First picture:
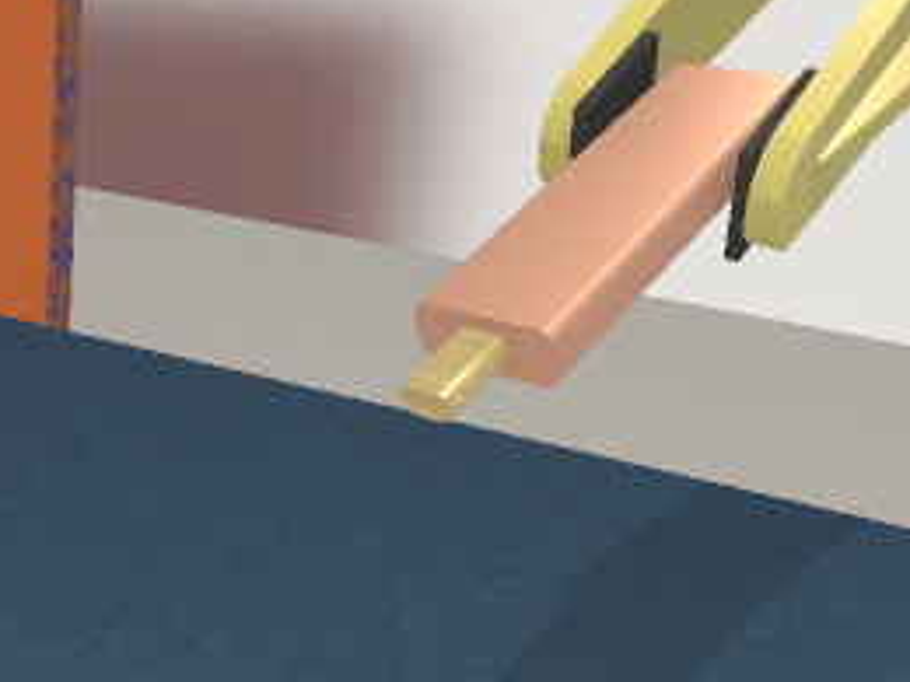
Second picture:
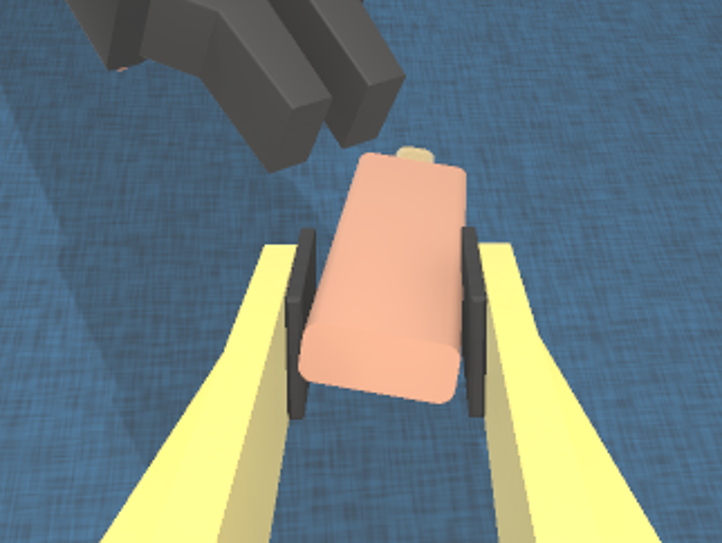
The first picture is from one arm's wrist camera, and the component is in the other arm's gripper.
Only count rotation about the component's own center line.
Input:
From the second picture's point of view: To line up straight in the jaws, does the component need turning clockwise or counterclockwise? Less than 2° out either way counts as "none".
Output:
Counterclockwise
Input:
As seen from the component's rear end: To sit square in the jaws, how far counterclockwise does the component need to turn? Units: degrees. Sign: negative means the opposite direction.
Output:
9
